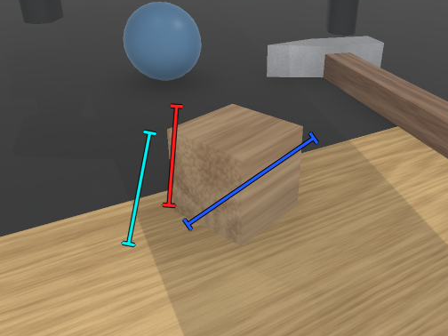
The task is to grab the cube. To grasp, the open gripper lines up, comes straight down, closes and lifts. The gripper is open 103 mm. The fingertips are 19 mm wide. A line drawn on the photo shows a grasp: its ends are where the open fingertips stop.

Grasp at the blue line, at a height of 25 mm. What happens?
It's held firmly, and lifts cleanly.
